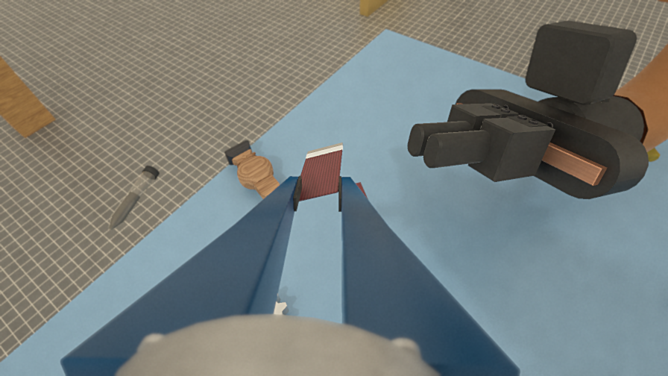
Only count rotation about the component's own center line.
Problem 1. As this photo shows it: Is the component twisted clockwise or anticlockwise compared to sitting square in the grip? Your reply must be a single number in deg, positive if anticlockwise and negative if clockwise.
17

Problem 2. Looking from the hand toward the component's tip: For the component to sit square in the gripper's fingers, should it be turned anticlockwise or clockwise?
Clockwise

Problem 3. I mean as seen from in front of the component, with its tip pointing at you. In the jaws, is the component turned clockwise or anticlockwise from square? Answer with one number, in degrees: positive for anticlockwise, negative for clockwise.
-17

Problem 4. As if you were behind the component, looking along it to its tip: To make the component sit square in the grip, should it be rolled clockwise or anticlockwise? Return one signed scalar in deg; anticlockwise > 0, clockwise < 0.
-17
